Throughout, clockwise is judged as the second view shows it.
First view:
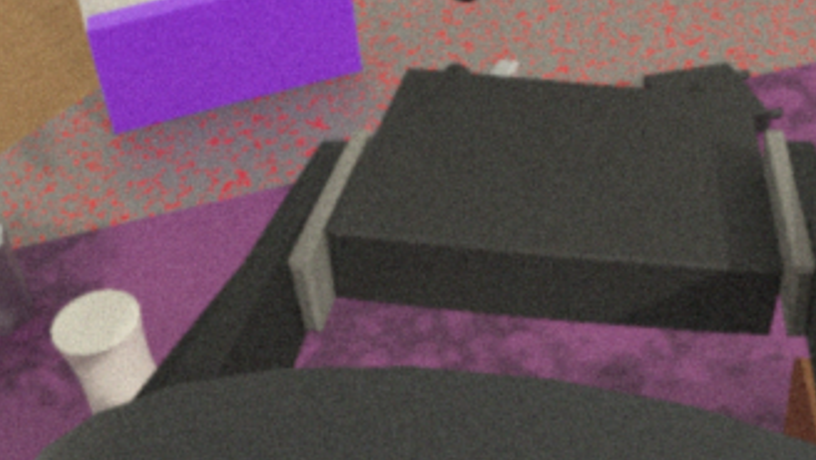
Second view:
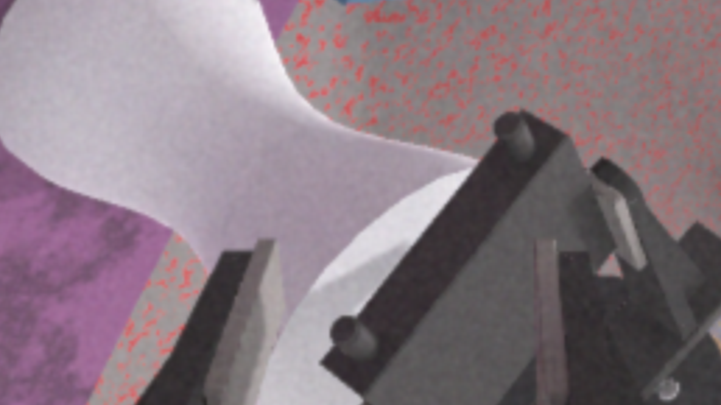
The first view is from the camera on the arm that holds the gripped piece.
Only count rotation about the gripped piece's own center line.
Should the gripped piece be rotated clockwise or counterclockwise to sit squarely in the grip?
clockwise
